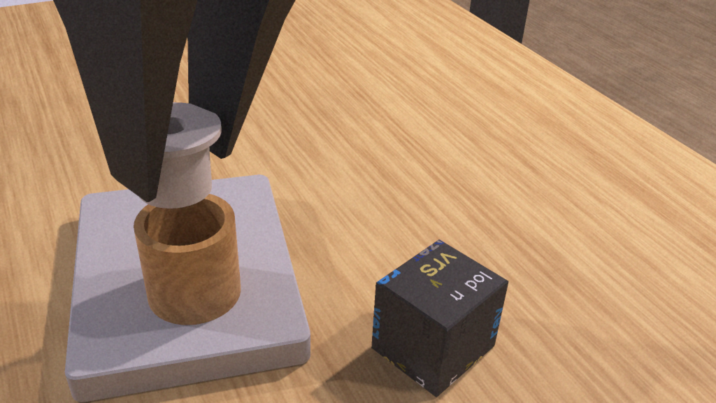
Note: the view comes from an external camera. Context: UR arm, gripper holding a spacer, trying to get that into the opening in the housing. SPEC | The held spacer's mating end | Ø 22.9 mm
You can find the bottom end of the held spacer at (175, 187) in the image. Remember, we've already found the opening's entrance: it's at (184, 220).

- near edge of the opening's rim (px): (188, 245)
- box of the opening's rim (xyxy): [144, 197, 224, 245]
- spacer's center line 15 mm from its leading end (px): (170, 146)
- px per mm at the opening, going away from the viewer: 1.9
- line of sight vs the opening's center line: 52.8 deg
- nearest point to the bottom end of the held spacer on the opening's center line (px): (180, 187)
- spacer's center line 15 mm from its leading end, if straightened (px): (169, 146)

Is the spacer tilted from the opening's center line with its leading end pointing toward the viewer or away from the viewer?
toward

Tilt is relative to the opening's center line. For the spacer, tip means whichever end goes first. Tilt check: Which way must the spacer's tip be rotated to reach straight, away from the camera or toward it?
The tip must be rotated 1.7° away from the camera.

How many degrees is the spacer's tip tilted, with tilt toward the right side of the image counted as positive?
-1.6°

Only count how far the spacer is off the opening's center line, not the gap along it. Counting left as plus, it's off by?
1.6 mm

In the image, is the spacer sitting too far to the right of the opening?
No
